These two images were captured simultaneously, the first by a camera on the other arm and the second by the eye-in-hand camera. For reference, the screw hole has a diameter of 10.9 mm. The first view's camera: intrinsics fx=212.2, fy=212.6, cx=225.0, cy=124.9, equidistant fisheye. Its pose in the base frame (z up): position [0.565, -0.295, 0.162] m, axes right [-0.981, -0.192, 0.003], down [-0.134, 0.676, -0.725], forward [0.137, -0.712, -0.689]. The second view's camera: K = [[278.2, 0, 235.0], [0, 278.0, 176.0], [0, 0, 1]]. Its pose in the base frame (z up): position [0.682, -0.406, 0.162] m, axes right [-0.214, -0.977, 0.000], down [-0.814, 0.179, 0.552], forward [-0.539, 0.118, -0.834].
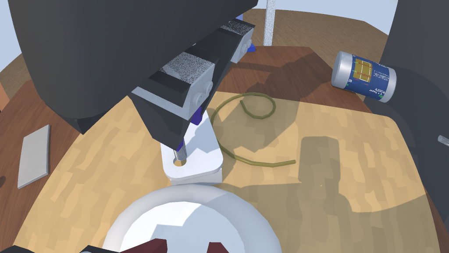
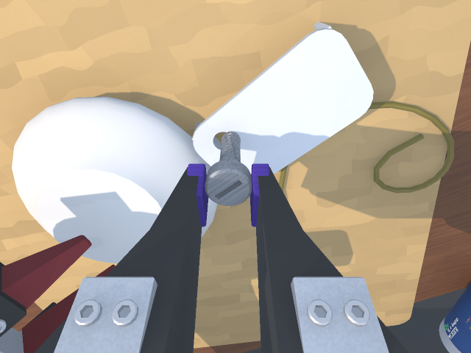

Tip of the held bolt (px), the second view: [231, 139]
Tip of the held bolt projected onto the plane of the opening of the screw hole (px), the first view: [181, 156]
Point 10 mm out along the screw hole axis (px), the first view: [177, 153]
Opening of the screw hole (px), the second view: [223, 141]
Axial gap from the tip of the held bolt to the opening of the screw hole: 0.0003 m
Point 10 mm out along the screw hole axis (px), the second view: [222, 150]
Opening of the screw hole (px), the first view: [179, 160]
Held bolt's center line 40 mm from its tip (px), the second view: [228, 184]
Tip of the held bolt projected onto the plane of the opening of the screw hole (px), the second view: [231, 139]

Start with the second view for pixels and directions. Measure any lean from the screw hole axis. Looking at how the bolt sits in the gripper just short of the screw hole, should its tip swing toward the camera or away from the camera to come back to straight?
Its tip should swing 2° away from the camera.

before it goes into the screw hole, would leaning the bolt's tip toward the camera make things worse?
yes
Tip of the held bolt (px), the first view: [181, 156]
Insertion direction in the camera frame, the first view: [0.00, 0.72, 0.69]
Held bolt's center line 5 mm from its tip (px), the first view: [180, 152]

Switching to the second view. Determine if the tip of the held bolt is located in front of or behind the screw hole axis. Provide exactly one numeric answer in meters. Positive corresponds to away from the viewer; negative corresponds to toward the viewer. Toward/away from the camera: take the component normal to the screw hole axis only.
-0.0015

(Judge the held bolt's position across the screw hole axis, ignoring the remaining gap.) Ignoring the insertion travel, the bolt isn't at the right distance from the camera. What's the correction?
Move it farther from the camera.
